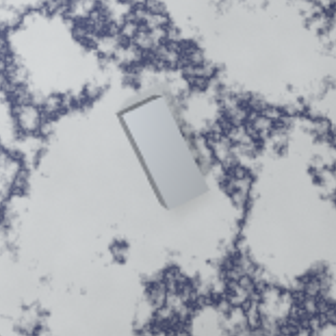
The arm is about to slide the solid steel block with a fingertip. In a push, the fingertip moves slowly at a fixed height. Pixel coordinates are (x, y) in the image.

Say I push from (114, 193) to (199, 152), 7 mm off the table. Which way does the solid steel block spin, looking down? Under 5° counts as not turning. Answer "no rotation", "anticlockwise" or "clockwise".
anticlockwise
